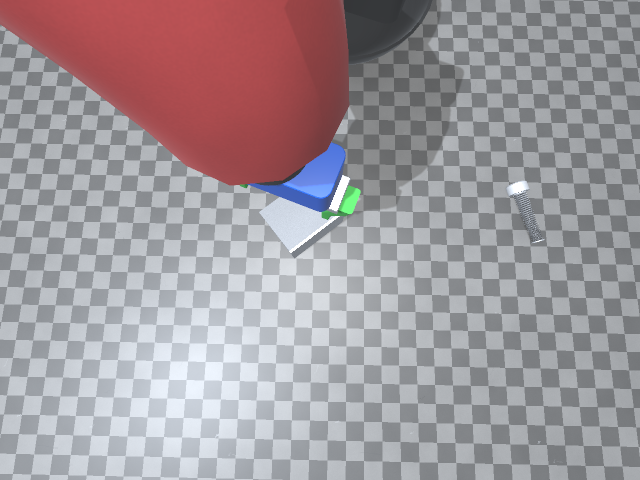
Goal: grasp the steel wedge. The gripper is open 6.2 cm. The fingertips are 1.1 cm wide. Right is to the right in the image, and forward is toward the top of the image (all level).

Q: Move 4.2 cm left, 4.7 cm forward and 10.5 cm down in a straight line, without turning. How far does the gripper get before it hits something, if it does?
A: About 6.0 cm
